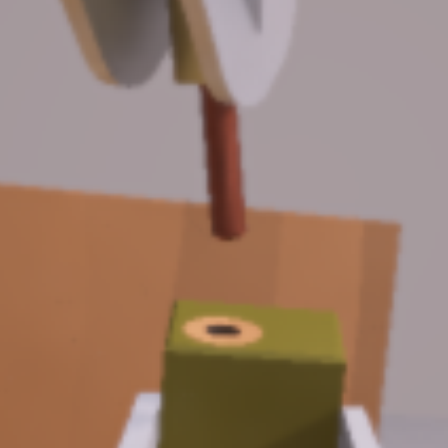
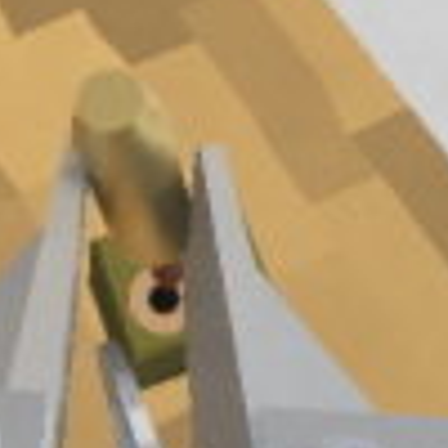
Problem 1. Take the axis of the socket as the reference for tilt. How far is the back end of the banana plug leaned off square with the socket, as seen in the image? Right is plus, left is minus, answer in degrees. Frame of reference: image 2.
-9.4°
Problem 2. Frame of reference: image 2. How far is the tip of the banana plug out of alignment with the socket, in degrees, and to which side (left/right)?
9.4 degrees, right
